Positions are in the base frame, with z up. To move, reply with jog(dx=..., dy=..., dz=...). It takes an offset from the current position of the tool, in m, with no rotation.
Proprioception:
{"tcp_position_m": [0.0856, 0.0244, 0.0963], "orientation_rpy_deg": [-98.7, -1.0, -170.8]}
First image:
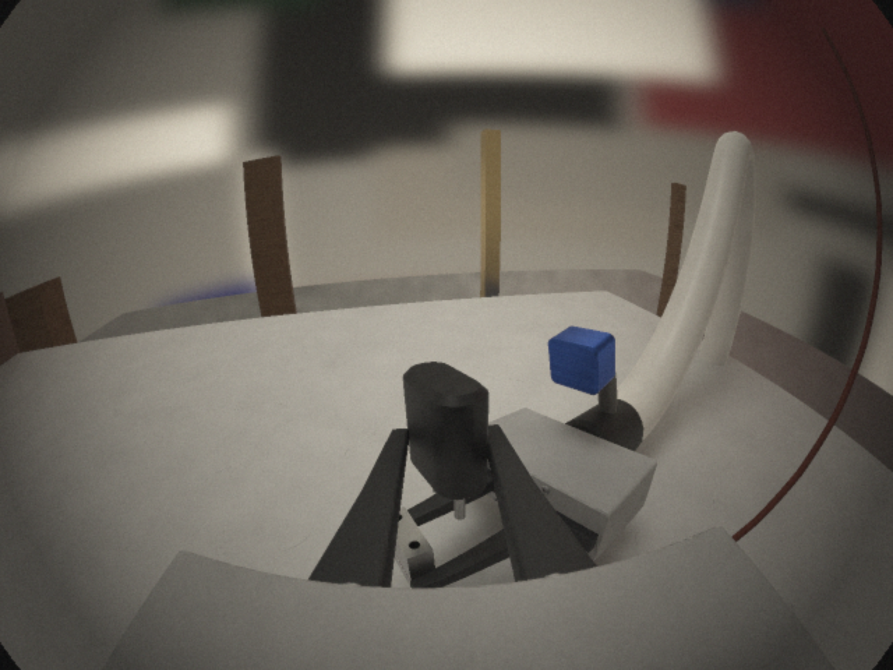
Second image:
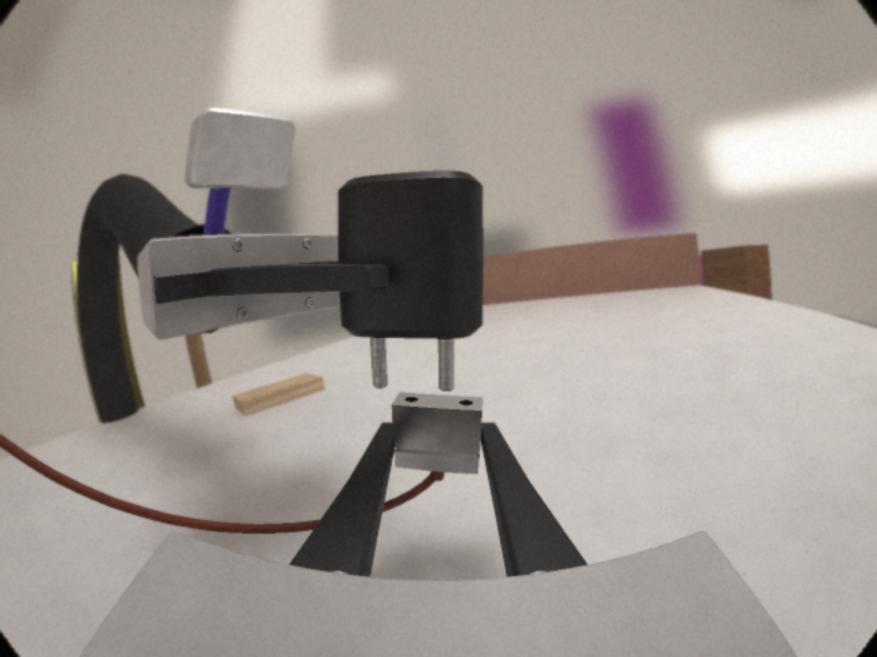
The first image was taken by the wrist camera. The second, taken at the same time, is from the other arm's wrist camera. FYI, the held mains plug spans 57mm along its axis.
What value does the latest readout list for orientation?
[-98.7, -1.0, -170.8]
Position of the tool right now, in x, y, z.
[0.0856, 0.0244, 0.0963]
